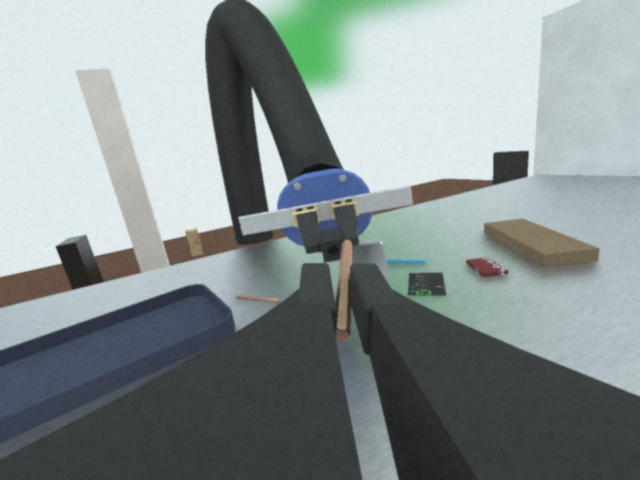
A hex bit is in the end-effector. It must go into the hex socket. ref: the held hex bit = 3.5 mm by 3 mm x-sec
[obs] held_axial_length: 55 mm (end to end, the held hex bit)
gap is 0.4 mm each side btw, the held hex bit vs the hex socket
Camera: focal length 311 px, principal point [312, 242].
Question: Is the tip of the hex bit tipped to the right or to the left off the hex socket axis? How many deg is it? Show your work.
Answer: Tip at [347, 243]
50 mm back along its center line: [342, 320]
If it were straight, that would be at [372, 304]
The difference has a component of 33.1 px to the left
At about 4.98 px/mm, that's 33.1 / 4.98 = 6.6 mm
Its rear end leans asin(6.6 / 50) = 8° that way, so its tip points to the right
Final answer: right, 8°

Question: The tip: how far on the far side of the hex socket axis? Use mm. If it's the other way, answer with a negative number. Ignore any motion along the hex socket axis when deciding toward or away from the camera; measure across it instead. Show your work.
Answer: Tip at [347, 243], hex socket at [333, 250]
Gap along the axis ≈ 2.5 mm
Pushed straight in, it lands at [346, 242]
Its miss has a component of 4.8 px nearer to the camera
Scale that way ≈ 2.65 px/mm
Offset = 4.8 / 2.65 = 1.8 mm
Final answer: -1.8

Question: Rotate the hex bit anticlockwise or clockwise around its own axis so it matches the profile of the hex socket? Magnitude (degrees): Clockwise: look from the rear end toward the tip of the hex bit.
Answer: anticlockwise, 11°

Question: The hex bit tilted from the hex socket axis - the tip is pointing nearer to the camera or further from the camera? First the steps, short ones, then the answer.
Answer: If it were straight, the hex bit would be seen about 15° from end-on
It's seen about 18° from end-on
Its rear end leans 18 - 15 = 3° further from the camera, so its tip points nearer to the camera
Final answer: nearer
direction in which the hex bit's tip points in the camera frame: [0.12, -0.31, 0.94]
